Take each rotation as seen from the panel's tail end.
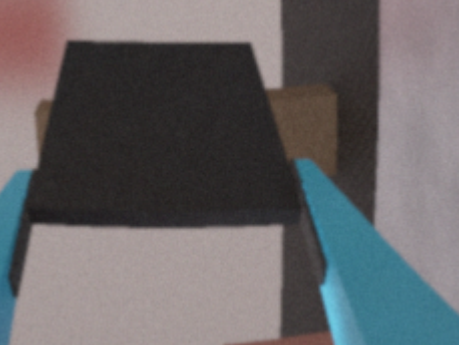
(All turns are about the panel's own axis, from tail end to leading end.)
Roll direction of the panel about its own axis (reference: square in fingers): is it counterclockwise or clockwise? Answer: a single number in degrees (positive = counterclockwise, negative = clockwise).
-3
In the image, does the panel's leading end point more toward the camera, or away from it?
Away
